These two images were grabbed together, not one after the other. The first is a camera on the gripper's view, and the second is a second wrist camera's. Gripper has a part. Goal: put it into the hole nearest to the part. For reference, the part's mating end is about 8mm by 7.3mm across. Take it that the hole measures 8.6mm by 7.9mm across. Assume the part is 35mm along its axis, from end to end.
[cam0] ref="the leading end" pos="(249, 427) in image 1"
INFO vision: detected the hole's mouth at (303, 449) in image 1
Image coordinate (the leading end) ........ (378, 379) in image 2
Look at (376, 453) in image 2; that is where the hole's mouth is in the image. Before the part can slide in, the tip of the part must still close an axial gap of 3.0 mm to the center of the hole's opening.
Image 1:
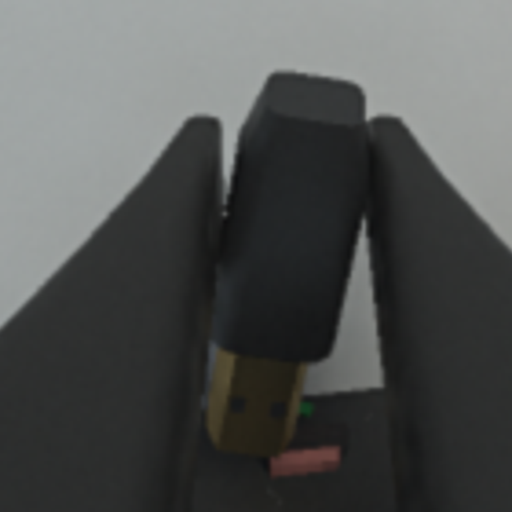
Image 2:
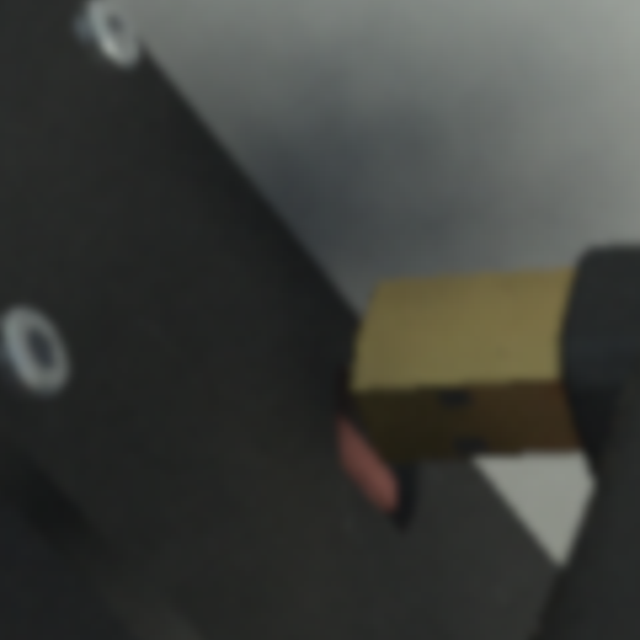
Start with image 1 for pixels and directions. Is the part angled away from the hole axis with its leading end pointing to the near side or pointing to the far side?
Far side

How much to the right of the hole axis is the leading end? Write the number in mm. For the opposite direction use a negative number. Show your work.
Leading end at (249, 427), hole at (303, 449)
Gap along the axis ≈ 3.0 mm
Pushed straight in, it lands at (253, 456)
Its miss has a component of 50.0 px left
Scale that way ≈ 10.87 px/mm
Offset = 50.0 / 10.87 = 4.6 mm
=> -4.6

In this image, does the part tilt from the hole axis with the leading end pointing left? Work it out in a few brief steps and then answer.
Leading end at (249, 427)
30 mm back along its center line: (305, 151)
If it were straight, that would be at (203, 116)
The difference has a component of 94.7 px right
At about 11.74 px/mm, that's 94.7 / 11.74 = 8.1 mm
Its rear end leans asin(8.1 / 30) = 16° that way, so its leading end points left
=> Yes
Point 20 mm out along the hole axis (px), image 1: (274, 247)
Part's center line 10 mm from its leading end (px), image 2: (553, 369)
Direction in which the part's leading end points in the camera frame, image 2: [-0.97, 0.09, 0.22]
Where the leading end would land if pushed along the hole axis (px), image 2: (332, 402)
